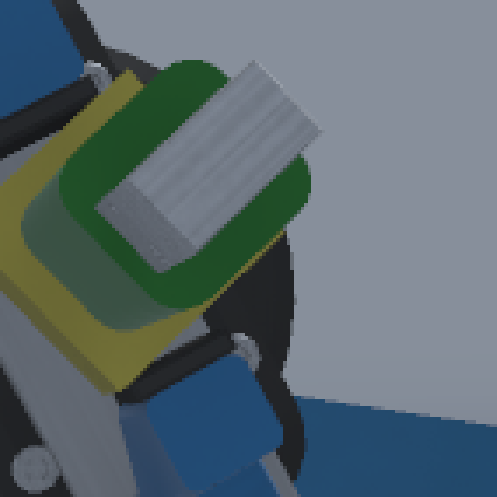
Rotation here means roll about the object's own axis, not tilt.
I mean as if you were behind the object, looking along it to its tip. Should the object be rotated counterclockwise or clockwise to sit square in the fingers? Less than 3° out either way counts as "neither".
Counterclockwise

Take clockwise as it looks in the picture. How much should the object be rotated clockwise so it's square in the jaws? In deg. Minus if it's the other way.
15

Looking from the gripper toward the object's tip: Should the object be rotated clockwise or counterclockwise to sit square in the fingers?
Counterclockwise

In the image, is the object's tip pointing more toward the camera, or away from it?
Toward
